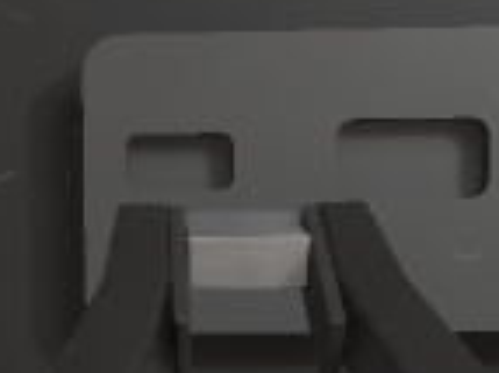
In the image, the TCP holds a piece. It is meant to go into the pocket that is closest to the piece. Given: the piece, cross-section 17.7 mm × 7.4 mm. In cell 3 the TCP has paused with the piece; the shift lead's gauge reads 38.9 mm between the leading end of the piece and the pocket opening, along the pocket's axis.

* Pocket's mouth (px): [179, 162]
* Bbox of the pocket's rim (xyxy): [125, 132, 234, 191]
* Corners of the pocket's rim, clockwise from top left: [125, 134], [233, 132], [234, 189], [126, 191]
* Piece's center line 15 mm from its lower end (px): [242, 248]
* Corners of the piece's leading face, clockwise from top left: [185, 214], [286, 213], [285, 251], [185, 252]
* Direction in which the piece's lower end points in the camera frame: [0.05, -0.22, 0.97]
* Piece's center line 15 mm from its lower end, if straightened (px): [242, 234]
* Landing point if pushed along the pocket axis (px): [220, 230]
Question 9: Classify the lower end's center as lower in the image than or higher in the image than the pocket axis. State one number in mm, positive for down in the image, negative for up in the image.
13.8
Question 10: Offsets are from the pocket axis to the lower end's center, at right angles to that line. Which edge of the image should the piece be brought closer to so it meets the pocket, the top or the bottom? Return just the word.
top
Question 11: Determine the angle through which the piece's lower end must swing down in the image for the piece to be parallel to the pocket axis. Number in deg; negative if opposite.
9
